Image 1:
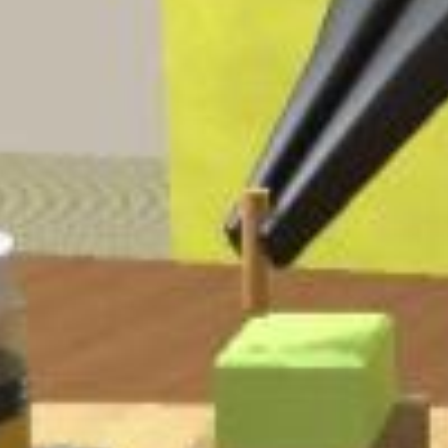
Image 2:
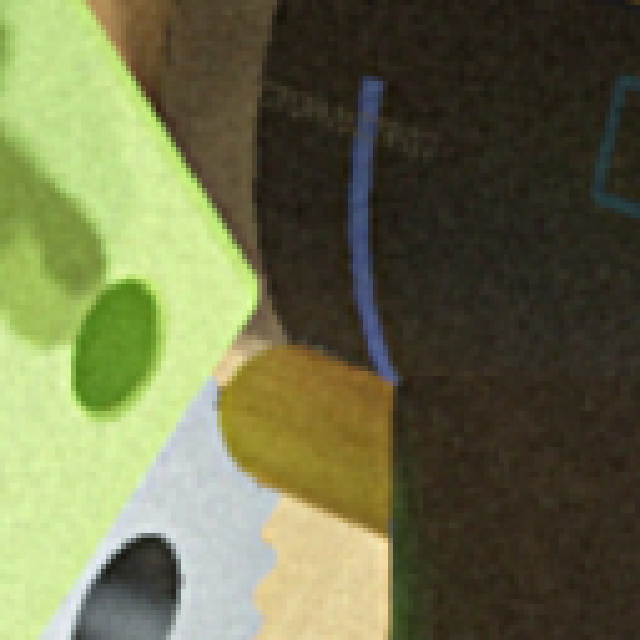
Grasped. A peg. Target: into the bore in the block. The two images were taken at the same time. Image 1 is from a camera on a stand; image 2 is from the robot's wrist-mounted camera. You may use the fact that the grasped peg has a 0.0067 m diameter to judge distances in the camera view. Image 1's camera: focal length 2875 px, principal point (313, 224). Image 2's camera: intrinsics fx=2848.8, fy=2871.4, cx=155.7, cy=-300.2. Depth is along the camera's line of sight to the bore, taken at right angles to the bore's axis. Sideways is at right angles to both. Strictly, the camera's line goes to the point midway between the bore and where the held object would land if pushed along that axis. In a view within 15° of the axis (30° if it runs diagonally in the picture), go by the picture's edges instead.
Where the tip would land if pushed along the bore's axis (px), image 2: (120, 347)
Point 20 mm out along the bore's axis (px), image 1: (257, 264)
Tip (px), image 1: (259, 318)

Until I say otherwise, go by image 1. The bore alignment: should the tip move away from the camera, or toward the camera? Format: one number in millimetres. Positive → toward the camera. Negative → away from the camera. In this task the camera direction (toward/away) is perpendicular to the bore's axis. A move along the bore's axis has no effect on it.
0.0
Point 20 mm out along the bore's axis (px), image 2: (449, 485)
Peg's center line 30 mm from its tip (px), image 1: (254, 191)
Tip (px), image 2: (233, 395)
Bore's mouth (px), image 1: (260, 348)
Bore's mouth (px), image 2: (120, 347)
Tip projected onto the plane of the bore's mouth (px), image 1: (260, 348)
